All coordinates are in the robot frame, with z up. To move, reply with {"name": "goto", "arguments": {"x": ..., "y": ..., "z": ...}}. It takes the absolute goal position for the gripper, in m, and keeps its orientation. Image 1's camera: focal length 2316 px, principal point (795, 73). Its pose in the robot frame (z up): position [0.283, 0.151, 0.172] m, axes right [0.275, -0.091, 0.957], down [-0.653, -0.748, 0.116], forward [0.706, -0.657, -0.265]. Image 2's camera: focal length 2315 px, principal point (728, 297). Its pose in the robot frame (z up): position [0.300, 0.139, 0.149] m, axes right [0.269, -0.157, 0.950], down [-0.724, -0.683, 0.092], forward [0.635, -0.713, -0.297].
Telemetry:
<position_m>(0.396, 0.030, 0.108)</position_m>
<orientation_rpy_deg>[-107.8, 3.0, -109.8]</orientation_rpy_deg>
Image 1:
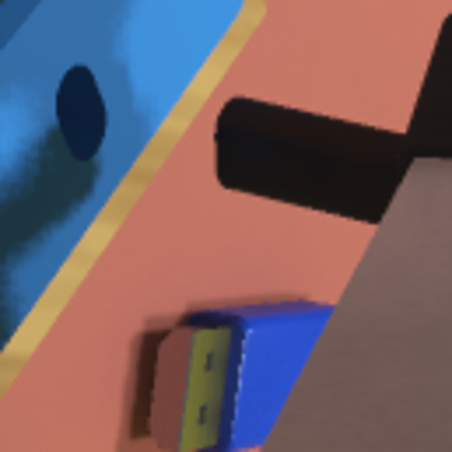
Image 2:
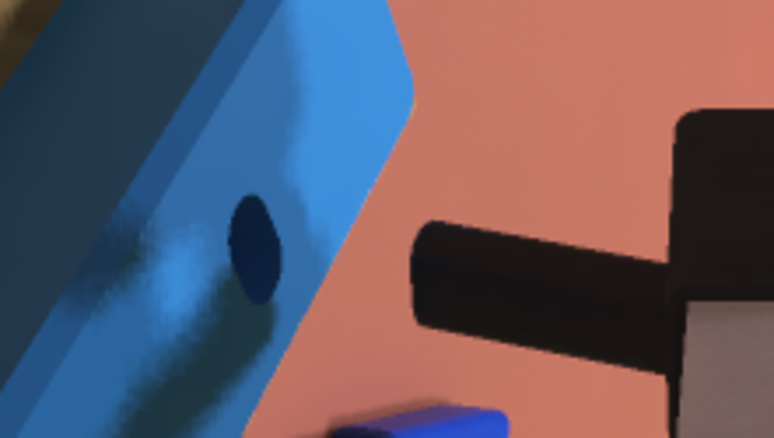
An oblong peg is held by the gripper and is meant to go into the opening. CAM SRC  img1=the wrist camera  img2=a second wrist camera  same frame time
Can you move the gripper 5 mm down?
{"name": "goto", "arguments": {"x": 0.396, "y": 0.030, "z": 0.103}}
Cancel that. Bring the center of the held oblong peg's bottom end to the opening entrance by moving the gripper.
{"name": "goto", "arguments": {"x": 0.392, "y": 0.035, "z": 0.098}}
